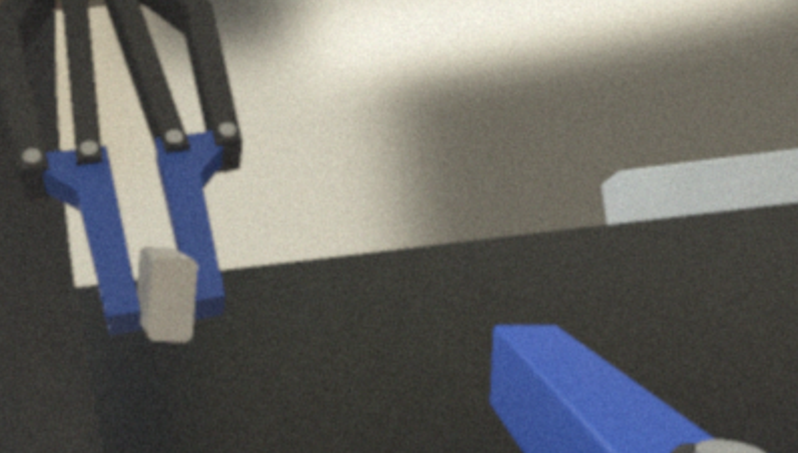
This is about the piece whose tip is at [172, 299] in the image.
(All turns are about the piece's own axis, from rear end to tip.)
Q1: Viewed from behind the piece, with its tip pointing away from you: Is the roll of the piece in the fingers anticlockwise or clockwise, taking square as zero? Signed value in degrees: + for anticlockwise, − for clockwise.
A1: 13
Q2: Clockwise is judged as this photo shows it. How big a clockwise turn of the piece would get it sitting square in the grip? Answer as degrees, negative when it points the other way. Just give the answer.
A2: -13
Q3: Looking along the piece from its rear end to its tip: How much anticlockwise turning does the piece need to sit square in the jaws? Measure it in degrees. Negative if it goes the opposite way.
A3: -13
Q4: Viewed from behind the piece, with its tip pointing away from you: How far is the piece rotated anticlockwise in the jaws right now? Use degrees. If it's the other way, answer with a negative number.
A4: 13
